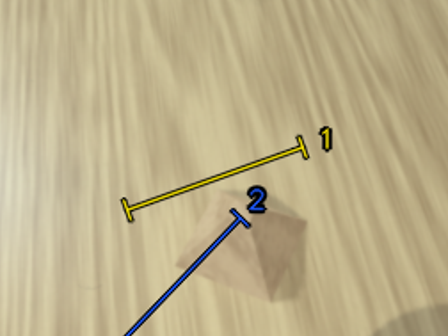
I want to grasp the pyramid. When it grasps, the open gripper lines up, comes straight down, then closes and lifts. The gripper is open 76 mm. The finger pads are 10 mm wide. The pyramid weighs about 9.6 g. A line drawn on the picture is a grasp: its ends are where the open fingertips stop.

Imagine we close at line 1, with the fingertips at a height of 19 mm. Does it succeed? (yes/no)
no
